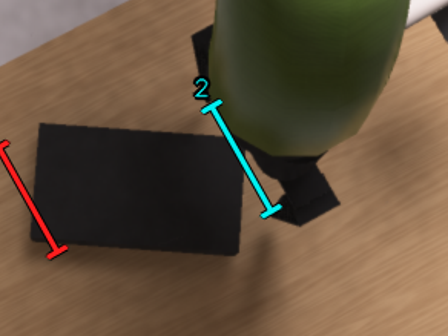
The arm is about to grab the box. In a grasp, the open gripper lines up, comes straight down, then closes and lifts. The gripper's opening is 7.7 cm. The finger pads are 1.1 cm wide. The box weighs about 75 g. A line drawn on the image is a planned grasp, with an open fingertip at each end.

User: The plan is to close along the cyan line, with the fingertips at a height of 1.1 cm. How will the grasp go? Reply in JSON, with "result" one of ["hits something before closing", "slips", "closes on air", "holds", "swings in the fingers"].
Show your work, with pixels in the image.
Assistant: Open fingertips: (211, 106) and (271, 211)
Way in: clear.
The fingers overlap it by 2.1 cm from their tips.
They meet a corner or a slope.
That's too steep for friction to hold.
Answer: {"result": "slips"}
